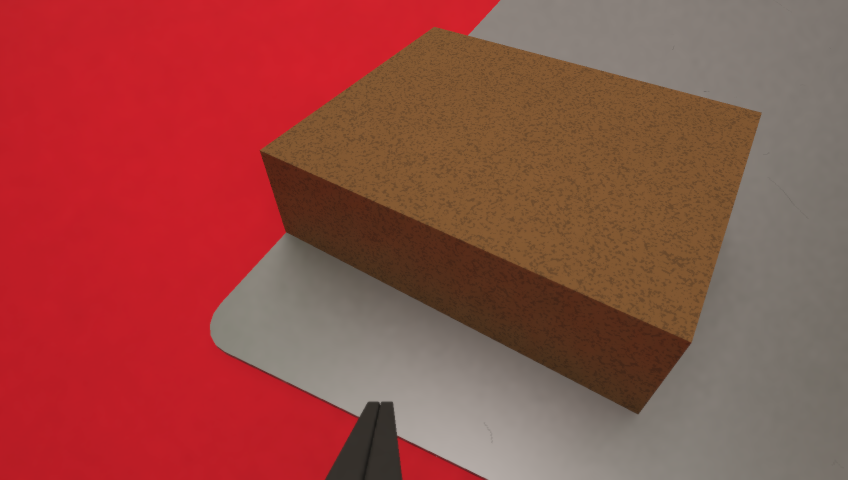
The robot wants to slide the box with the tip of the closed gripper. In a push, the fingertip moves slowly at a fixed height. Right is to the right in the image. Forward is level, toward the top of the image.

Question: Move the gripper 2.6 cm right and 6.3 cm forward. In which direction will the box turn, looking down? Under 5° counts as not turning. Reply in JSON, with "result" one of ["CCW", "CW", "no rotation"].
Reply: {"result": "no rotation"}

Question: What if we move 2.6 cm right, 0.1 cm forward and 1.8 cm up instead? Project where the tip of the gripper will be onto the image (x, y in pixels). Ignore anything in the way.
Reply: (512, 392)

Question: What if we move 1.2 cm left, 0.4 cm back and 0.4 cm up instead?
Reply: (320, 448)

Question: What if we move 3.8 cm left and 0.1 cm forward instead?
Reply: (205, 431)

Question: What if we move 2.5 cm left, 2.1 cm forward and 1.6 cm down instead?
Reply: (297, 379)
